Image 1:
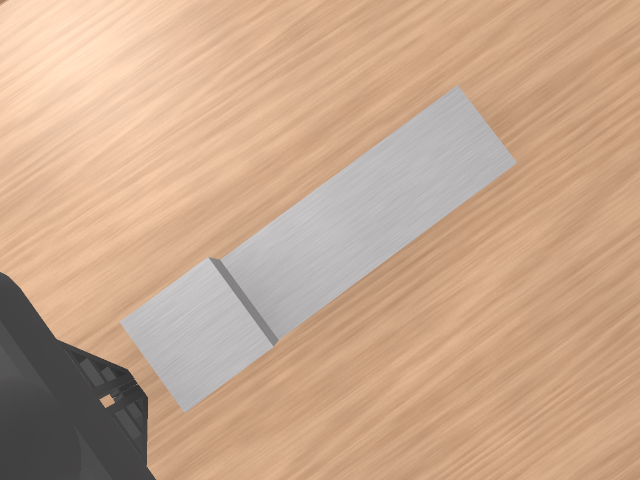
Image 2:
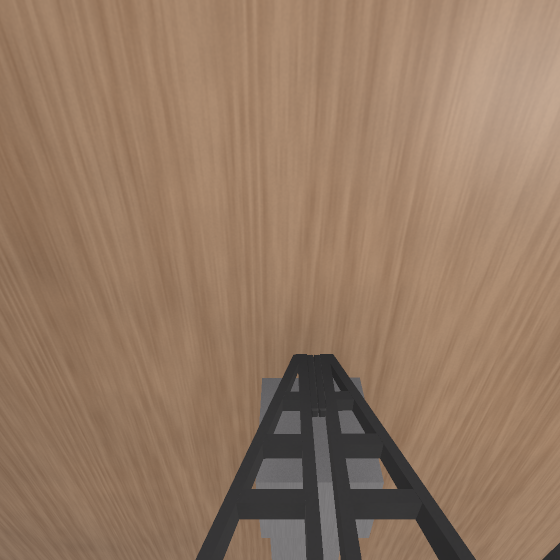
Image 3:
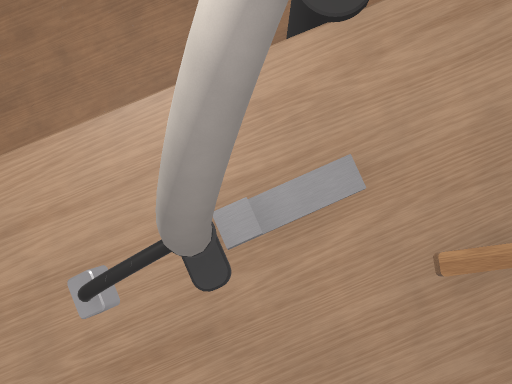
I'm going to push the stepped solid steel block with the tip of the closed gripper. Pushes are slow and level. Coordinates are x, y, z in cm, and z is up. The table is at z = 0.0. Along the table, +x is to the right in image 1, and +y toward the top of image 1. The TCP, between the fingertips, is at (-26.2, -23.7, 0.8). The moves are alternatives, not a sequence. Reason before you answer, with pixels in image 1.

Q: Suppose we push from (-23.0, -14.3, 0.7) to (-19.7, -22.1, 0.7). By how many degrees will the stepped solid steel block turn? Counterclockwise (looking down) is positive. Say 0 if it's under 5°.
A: Center of mass: (287, 271)
Path: (212, 163) to (290, 347)
Looking along the push, its line passes 1.2 cm right of the center of mass.
Pushing on the right turns it counterclockwise.
Answer: 31

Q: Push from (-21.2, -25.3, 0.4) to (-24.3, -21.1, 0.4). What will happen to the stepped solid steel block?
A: Center of mass: (287, 271)
Path: (253, 422) to (181, 323)
Looking along the push, its line passes 5.0 cm left of the center of mass.
Pushing on the left turns it clockwise.
Answer: It slides, and turns clockwise by about 30° (seen from above).

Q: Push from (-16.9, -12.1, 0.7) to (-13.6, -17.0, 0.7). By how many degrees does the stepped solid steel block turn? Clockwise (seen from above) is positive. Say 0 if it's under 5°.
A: Center of mass: (287, 271)
Path: (354, 113) to (432, 226)
Looking along the push, its line passes 6.1 cm left of the center of mass.
Pushing on the left turns it clockwise.
Answer: 30

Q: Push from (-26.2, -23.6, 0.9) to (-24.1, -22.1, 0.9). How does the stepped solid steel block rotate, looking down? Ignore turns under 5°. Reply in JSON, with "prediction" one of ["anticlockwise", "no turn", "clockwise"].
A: Center of mass: (287, 271)
Path: (133, 384) to (183, 348)
The line of the push goes through the center of mass.
That leaves almost no lever to turn it.
Answer: {"prediction": "no turn"}

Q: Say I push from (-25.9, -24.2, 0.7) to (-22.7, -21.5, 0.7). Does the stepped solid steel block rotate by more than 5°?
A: Center of mass: (287, 271)
Path: (142, 398) to (218, 333)
Looking along the push, its line passes 0.1 cm right of the center of mass.
That leaves almost no lever to turn it.
Answer: No

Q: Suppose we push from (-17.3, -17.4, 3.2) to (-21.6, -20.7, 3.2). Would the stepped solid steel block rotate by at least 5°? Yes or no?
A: Center of mass: (287, 271)
Path: (348, 231) to (236, 315)
Looking along the push, its line passes 0.3 cm left of the center of mass.
That leaves almost no lever to turn it.
Answer: No

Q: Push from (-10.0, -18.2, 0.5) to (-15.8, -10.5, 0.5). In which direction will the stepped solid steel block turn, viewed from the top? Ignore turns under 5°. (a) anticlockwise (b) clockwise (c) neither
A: Center of mass: (287, 271)
Path: (517, 254) to (381, 76)
Looking along the push, its line passes 8.3 cm right of the center of mass.
Pushing on the right turns it counterclockwise.
Answer: a

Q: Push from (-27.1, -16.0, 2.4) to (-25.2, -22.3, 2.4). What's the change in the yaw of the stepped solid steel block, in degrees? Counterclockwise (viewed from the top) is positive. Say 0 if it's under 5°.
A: Center of mass: (287, 271)
Path: (105, 199) to (149, 356)
Looking along the push, its line passes 6.2 cm right of the center of mass.
Pushing on the right turns it counterclockwise.
Answer: 19
